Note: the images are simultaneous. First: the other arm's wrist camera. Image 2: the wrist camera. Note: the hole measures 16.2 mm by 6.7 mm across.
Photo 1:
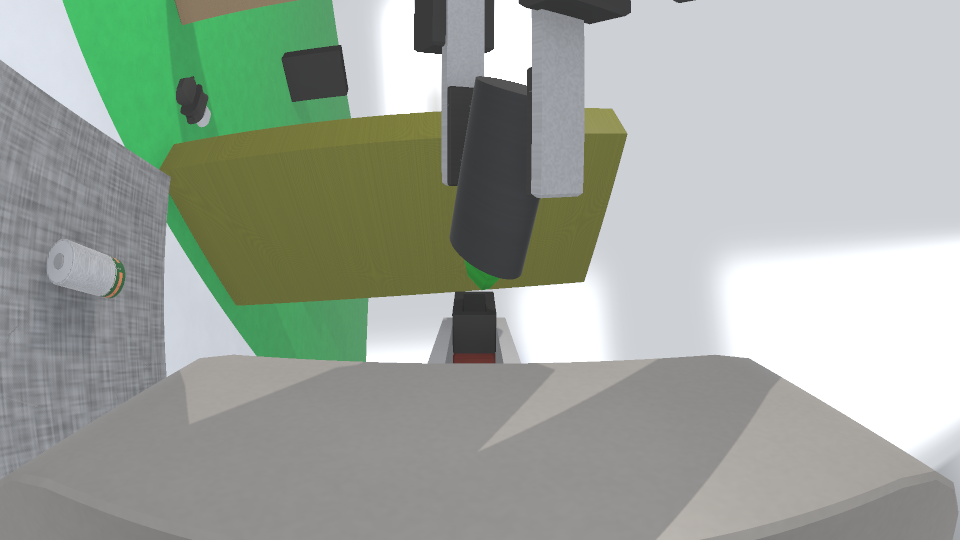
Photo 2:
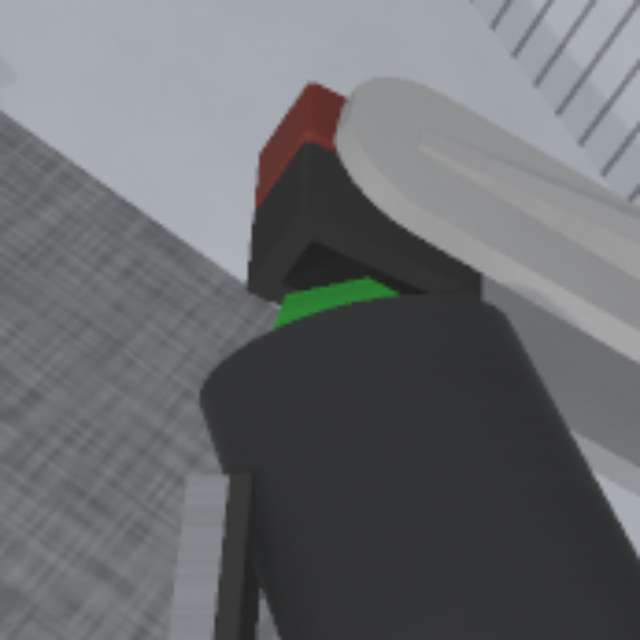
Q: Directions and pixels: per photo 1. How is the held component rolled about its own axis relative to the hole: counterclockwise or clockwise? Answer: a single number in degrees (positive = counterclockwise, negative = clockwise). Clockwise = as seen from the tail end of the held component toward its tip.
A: 31.4
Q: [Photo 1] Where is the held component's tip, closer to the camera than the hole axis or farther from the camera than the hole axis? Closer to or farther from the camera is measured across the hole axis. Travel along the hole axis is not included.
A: farther
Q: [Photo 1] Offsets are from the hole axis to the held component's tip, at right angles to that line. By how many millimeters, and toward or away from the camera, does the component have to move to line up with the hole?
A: 5 mm toward the camera.
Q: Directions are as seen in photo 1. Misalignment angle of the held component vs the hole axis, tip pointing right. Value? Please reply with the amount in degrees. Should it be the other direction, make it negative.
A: -9.4
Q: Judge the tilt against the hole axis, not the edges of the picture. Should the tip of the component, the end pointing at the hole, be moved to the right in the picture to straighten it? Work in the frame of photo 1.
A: Yes
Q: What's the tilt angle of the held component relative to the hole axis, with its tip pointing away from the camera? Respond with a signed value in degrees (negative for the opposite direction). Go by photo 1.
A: 15.4
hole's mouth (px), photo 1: x=474, y=302
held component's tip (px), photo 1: x=478, y=282
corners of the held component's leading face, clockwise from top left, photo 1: x=467, y=275, x=475, y=274, x=489, y=289, x=481, y=290
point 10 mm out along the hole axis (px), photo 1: x=474, y=269
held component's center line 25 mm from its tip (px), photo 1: x=493, y=207
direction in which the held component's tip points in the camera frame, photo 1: [-0.17, 0.86, 0.49]
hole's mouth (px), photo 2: x=365, y=293
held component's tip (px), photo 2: x=327, y=296
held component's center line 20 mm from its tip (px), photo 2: x=388, y=434
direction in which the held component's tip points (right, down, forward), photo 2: [-0.31, -0.69, 0.66]
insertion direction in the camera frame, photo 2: [0.00, -0.72, 0.69]
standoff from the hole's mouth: 5 mm
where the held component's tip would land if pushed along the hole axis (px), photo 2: x=329, y=266
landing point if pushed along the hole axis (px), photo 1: x=478, y=297
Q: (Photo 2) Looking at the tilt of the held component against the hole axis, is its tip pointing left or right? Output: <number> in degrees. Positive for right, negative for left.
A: -17.9
